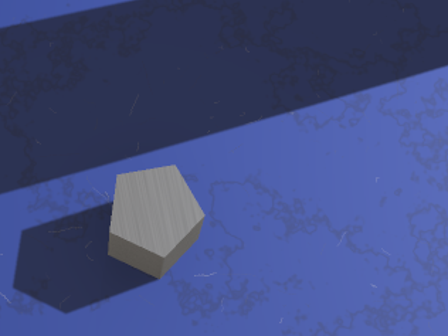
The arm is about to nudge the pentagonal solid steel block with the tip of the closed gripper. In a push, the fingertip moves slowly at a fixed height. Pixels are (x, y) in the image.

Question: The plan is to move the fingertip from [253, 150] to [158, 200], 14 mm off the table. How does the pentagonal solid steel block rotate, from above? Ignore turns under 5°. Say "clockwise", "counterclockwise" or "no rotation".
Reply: counterclockwise
